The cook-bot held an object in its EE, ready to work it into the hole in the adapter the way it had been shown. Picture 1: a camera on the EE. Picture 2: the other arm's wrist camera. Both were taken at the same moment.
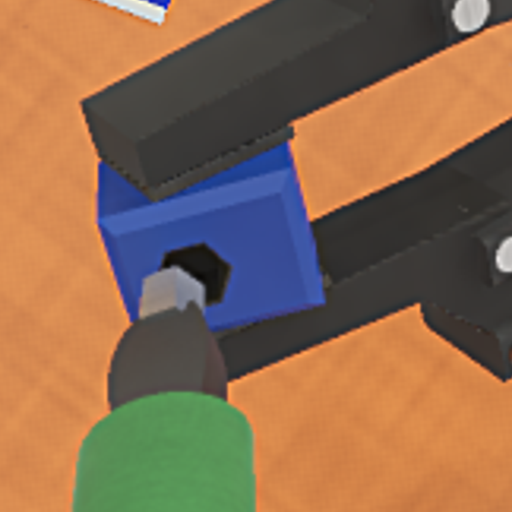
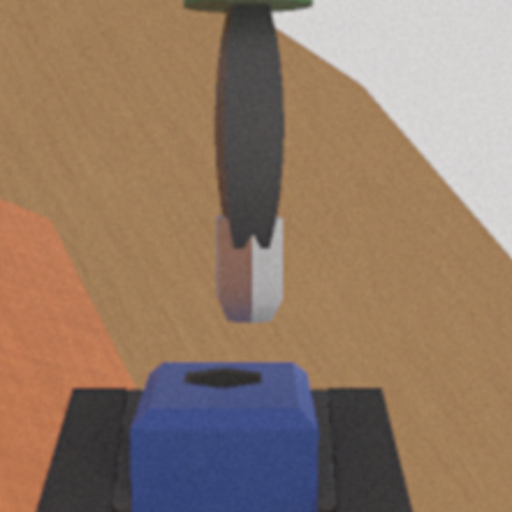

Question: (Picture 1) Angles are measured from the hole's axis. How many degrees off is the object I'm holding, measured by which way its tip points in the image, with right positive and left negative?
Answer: 2°

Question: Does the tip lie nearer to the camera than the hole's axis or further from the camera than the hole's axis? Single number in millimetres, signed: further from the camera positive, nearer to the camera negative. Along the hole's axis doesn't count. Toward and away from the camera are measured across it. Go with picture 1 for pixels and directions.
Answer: -2

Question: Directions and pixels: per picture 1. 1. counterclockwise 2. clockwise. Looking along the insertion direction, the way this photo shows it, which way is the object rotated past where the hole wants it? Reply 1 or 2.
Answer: 1

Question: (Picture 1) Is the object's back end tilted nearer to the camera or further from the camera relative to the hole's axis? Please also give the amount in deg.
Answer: Further, 1 deg

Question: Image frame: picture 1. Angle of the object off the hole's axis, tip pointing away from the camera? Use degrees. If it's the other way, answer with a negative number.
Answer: -1

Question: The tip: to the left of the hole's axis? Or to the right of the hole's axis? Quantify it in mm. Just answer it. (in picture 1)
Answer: Left, 2 mm
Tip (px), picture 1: (172, 287)
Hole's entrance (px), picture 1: (193, 277)
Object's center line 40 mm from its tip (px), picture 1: (162, 500)
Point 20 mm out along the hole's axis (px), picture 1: (197, 368)
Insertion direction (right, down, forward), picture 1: [0.01, -0.61, 0.79]
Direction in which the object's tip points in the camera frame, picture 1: [0.04, -0.62, 0.79]
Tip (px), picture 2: (248, 319)
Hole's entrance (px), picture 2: (223, 377)
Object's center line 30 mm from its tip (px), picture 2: (248, 29)
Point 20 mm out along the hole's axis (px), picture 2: (222, 189)
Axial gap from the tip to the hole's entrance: 6 mm
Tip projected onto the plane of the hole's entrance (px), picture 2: (248, 373)
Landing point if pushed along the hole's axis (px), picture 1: (171, 261)

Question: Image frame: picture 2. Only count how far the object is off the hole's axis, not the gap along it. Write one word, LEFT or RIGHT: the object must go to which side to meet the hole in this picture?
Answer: LEFT
